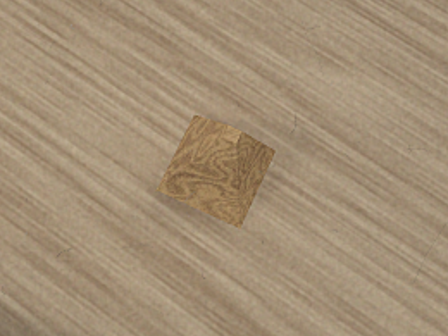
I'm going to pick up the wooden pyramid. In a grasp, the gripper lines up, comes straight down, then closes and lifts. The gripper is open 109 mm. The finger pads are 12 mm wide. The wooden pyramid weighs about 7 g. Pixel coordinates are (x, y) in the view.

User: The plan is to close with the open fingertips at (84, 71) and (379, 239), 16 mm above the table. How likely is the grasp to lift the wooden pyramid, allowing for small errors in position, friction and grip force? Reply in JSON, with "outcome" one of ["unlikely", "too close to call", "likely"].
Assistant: {"outcome": "likely"}
